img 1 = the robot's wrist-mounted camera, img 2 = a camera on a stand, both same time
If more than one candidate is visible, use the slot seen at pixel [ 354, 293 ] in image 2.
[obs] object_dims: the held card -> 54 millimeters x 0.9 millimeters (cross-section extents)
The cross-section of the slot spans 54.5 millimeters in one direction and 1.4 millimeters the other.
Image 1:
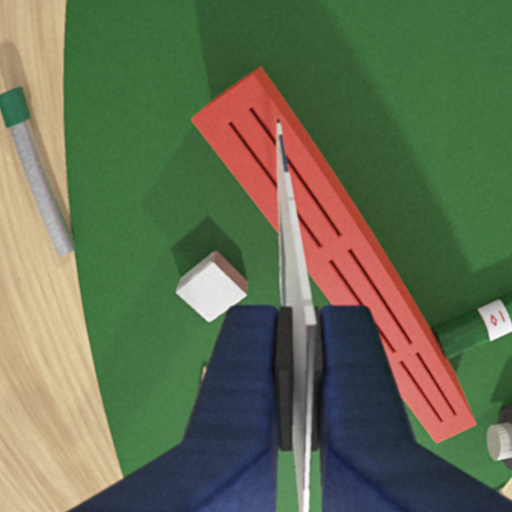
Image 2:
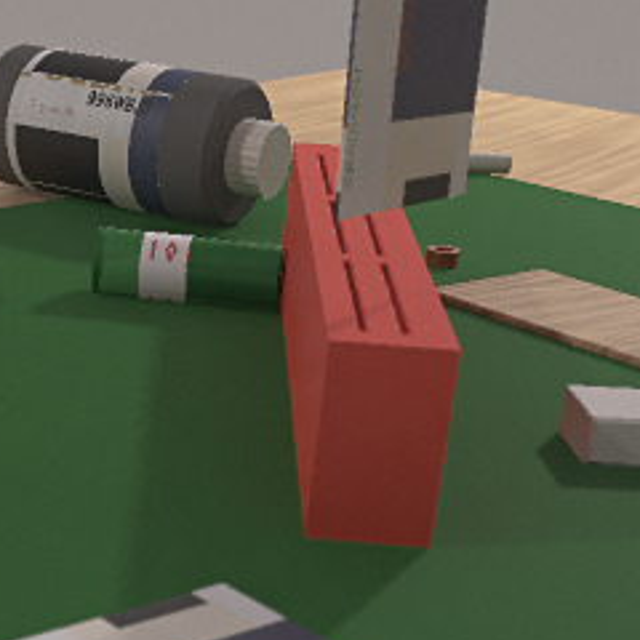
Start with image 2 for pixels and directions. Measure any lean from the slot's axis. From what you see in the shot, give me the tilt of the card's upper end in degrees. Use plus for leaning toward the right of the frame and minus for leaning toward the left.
-2°
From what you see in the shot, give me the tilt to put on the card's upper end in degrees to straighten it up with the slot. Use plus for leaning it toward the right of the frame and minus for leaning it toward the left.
2°
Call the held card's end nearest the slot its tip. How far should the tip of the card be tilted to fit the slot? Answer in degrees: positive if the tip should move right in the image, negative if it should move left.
-2°
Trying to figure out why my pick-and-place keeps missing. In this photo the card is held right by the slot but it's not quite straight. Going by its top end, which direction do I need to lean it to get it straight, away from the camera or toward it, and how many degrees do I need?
Toward the camera, 3°
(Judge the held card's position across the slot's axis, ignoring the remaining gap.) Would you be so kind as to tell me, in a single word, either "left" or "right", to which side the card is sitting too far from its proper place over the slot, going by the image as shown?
right
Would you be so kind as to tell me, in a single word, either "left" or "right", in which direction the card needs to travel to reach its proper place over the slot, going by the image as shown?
left
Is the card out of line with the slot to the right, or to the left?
right
